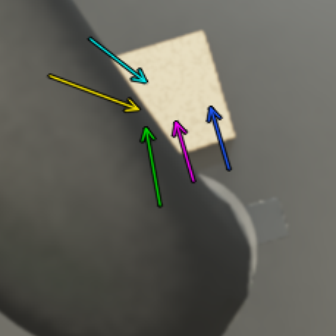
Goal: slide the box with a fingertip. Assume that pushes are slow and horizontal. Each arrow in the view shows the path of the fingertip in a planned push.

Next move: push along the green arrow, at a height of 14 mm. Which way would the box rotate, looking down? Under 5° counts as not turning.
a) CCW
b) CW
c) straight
b
